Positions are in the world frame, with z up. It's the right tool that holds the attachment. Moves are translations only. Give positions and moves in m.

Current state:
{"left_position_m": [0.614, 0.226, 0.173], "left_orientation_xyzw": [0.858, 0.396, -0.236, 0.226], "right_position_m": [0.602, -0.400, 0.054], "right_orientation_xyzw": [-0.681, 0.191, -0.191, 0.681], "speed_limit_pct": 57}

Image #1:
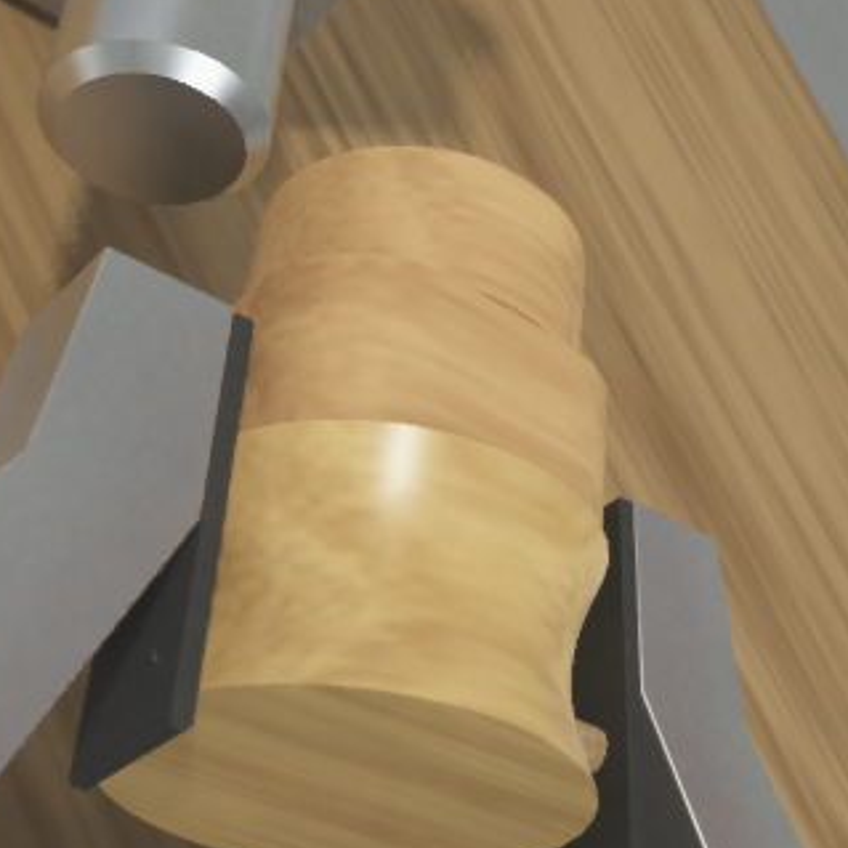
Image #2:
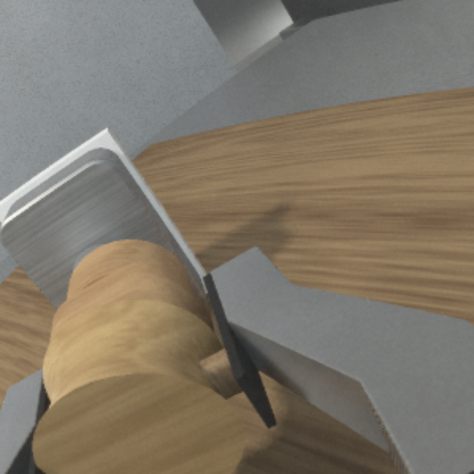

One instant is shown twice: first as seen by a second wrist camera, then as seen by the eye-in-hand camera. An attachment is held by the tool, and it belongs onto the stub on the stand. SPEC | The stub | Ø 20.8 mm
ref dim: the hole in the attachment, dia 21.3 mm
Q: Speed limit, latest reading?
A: 57%
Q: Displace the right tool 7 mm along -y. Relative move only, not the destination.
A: [0.000, -0.007, 0.000]
